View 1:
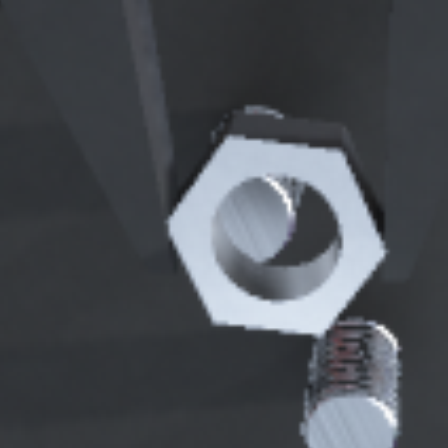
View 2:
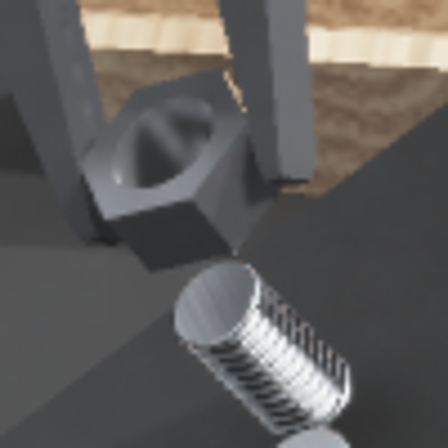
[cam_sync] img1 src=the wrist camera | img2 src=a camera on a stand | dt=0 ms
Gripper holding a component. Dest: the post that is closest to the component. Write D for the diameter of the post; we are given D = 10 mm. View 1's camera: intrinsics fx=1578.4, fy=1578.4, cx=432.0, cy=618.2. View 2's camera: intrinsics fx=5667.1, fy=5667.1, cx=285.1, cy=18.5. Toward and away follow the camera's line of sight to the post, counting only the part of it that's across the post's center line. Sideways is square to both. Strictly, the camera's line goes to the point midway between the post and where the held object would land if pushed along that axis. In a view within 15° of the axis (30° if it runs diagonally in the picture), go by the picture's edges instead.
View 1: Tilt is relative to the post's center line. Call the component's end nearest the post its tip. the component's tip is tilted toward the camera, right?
no

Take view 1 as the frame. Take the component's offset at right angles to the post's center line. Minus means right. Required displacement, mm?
3 mm

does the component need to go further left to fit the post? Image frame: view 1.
yes

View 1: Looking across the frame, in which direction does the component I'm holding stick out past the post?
To the right.

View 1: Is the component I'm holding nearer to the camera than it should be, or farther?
It's nearer than it should be.

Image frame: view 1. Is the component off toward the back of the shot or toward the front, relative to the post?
Toward the front

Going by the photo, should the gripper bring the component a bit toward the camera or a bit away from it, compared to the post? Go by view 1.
A bit away from the camera, 6 mm.
